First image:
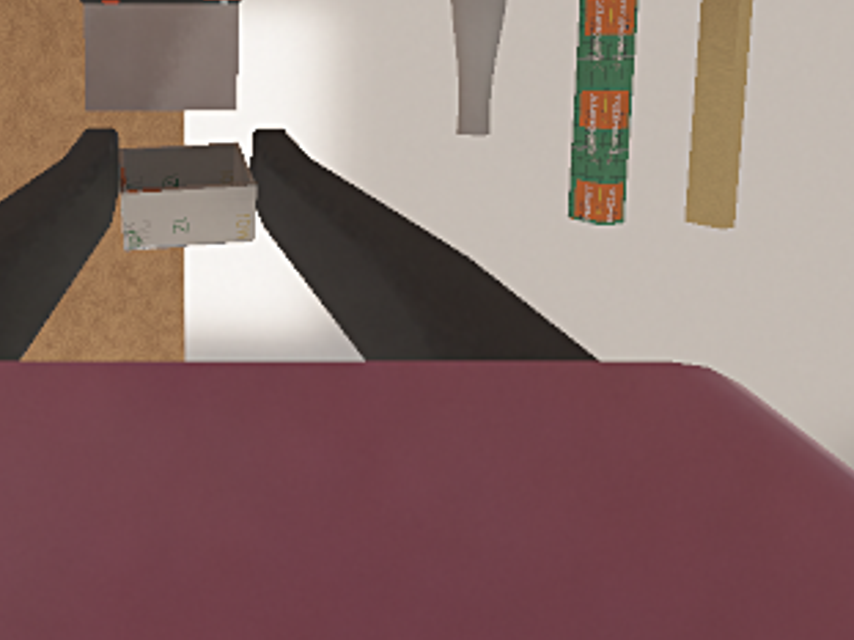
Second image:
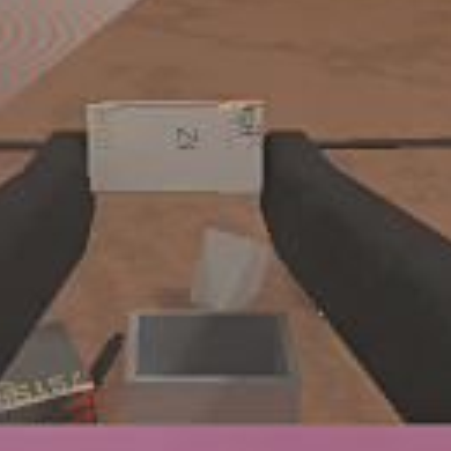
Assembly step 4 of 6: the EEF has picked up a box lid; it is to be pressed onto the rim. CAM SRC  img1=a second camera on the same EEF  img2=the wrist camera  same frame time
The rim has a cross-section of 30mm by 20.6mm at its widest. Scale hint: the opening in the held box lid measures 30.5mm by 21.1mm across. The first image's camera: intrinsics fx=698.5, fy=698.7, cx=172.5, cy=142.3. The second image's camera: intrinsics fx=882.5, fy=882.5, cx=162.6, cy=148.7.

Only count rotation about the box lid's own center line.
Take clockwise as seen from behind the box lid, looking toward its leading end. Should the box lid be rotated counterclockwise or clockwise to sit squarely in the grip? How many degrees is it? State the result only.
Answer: 6 degrees counterclockwise
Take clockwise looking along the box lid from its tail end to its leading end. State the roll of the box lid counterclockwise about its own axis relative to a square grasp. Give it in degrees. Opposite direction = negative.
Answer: -6
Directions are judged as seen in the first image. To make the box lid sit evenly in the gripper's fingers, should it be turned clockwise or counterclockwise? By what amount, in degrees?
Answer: 6 degrees clockwise
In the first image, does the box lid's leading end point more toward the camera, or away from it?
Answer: Toward
